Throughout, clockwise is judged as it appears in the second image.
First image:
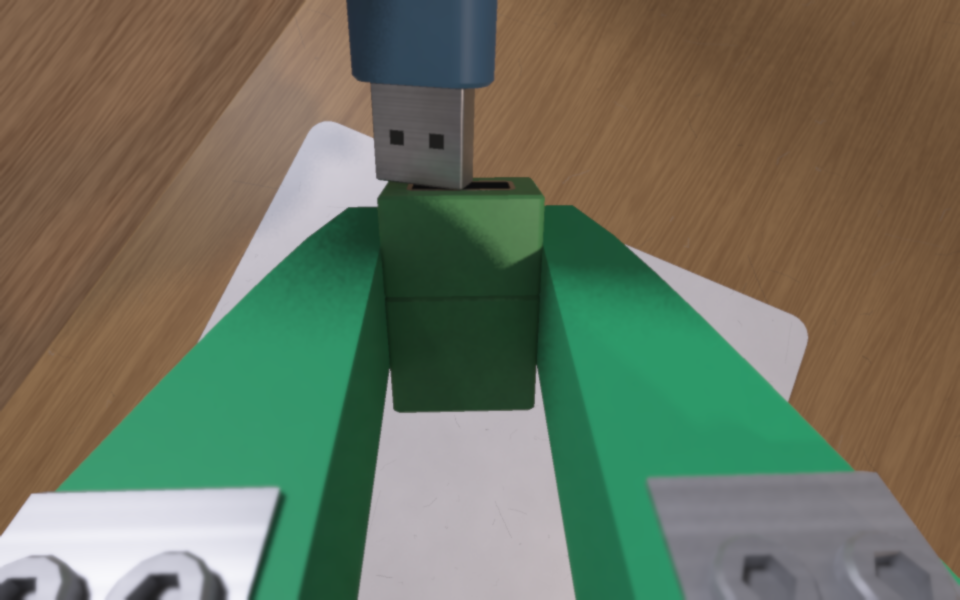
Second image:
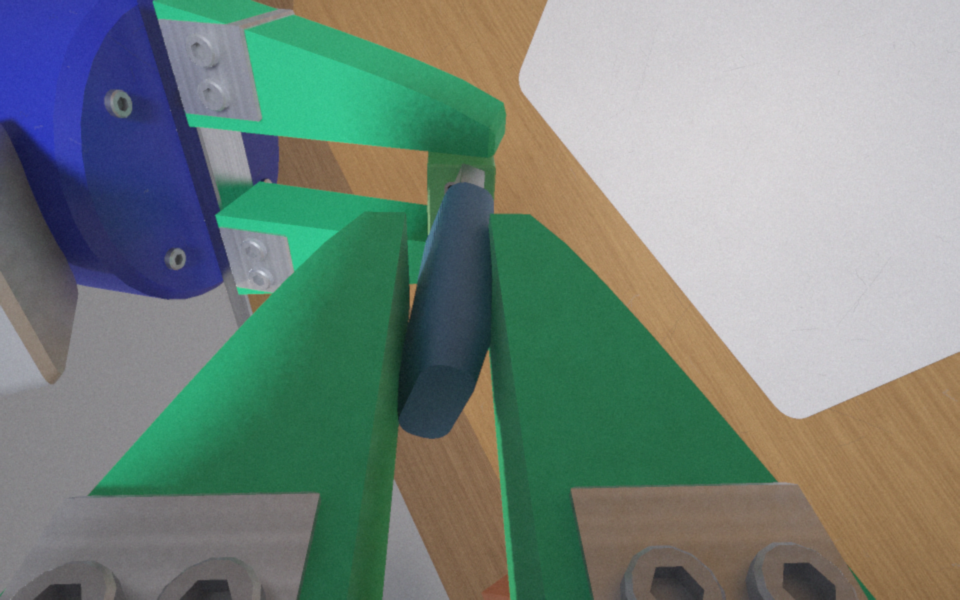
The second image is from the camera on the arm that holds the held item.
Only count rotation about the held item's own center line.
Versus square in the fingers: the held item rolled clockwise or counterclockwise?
clockwise

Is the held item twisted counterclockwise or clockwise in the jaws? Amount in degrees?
20 degrees clockwise

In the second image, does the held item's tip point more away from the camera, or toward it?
away
